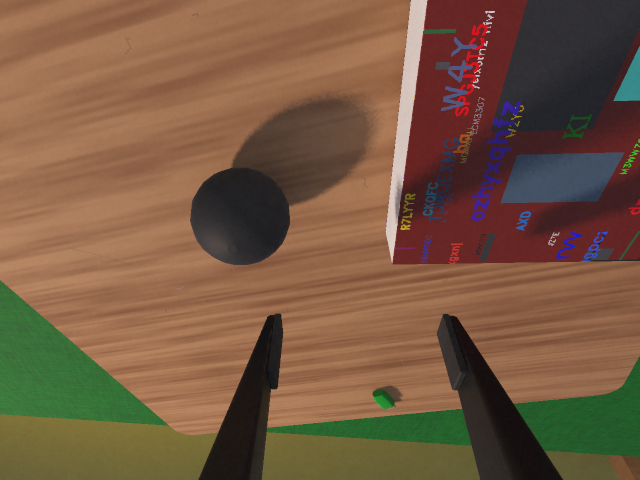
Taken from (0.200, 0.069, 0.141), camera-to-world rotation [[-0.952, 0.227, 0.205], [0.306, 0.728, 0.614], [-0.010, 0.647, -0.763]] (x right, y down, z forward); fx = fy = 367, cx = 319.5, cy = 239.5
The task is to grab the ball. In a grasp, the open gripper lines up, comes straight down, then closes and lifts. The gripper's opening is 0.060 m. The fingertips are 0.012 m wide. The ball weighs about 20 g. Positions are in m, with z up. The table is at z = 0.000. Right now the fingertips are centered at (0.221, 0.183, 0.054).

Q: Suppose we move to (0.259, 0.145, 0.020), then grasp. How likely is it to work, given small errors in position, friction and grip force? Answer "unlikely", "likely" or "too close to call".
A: likely

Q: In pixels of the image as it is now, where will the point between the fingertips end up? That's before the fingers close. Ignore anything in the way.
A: (242, 216)

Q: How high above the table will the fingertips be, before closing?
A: 0.020 m

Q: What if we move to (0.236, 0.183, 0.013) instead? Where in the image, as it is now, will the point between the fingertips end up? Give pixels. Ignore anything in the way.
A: (323, 258)

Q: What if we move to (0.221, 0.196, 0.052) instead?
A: (367, 337)

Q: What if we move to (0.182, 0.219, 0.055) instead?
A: (473, 359)

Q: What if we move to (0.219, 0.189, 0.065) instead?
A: (372, 355)
